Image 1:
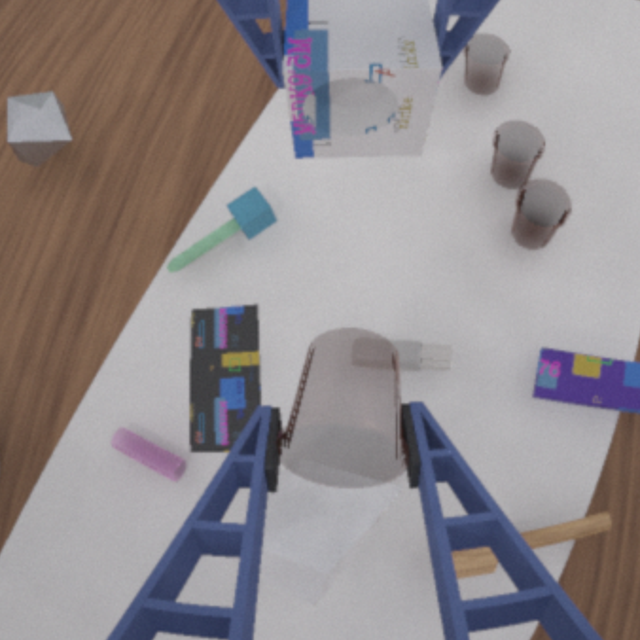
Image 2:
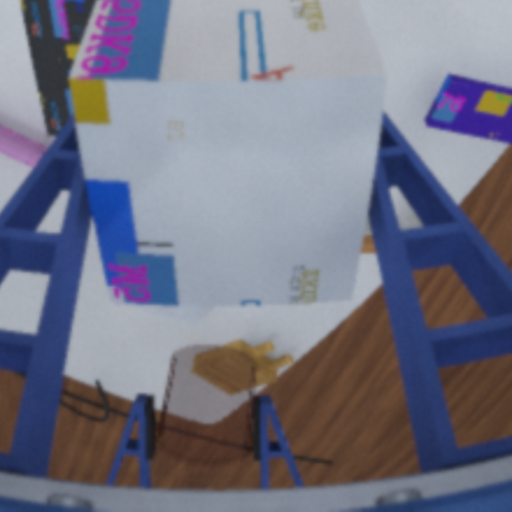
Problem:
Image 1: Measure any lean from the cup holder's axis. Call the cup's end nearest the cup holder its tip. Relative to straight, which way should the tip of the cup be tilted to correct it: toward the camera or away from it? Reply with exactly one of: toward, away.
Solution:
toward
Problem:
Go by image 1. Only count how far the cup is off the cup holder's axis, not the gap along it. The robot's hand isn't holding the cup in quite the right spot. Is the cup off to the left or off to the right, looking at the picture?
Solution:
It's off to the left.
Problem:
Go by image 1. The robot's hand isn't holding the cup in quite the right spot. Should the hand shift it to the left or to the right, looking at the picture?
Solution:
It should shift it to the right.
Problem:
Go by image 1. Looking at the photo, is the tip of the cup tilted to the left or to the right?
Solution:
To the right.
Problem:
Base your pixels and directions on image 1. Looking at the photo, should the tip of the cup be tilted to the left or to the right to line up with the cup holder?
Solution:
To the left.
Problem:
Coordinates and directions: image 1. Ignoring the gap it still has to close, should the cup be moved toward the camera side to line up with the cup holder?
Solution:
Yes
